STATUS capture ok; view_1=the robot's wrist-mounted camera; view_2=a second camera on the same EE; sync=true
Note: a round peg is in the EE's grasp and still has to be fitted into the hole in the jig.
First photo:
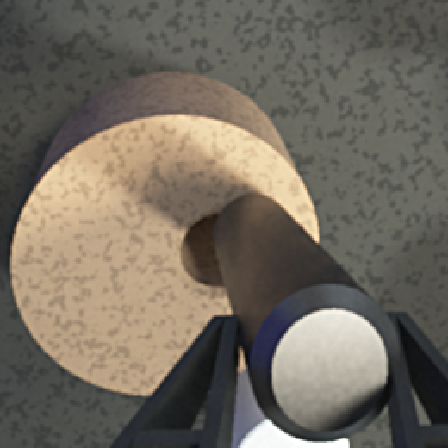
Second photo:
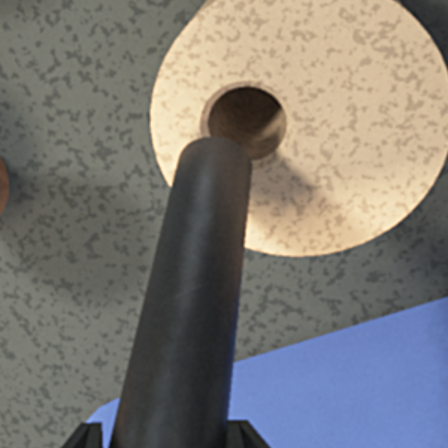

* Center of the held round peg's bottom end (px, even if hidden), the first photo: x=252, y=231
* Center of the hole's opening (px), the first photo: x=221, y=253
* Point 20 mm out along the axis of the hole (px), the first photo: x=231, y=307
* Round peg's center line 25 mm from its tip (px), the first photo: x=267, y=259
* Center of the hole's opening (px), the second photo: x=246, y=126
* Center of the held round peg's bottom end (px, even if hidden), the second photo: x=215, y=161
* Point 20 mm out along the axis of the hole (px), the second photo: x=239, y=164
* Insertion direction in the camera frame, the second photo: [0.17, -0.41, 0.90]
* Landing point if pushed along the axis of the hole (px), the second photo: x=217, y=153
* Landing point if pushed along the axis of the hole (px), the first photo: x=249, y=222
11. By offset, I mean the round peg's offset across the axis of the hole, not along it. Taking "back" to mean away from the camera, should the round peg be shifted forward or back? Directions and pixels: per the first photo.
back
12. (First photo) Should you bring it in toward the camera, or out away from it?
Out away from it
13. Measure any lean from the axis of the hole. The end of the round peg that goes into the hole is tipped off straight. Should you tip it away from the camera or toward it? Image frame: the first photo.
toward
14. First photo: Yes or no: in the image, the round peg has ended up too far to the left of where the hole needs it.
No
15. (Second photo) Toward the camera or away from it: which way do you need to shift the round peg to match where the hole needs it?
Toward
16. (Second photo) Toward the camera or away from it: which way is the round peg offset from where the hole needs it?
Away
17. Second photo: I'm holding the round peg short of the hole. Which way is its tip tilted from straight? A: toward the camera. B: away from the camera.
A
